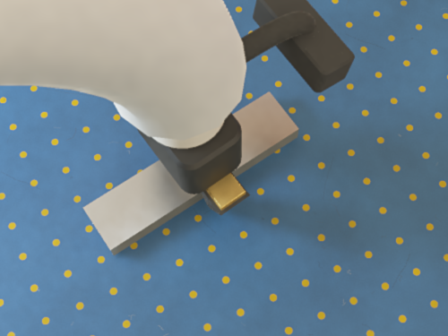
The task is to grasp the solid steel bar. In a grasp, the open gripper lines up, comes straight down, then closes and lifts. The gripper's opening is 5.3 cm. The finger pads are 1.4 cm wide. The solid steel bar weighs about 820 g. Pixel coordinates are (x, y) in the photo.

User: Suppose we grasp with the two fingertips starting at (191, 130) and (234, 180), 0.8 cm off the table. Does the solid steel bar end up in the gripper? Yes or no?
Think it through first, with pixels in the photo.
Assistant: Way in: clear.
The fingers overlap it by 0.8 cm from their tips.
Width at the pads: 3.9 cm
Once gripped, the pads press on it head-on.
Weight: about 820 g
Center of mass: (193, 171), 2.0 cm horizontally from the middle of where it's gripped
The pads can hold that.
Answer: Yes
